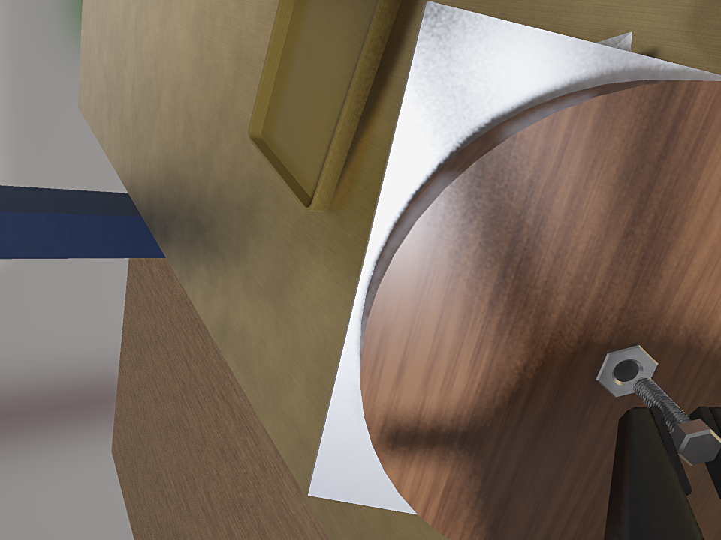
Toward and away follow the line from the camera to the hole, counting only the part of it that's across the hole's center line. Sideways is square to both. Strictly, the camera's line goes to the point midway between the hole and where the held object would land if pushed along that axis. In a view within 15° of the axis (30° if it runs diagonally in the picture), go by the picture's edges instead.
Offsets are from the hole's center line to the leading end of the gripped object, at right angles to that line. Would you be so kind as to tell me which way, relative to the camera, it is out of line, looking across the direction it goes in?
Toward the camera
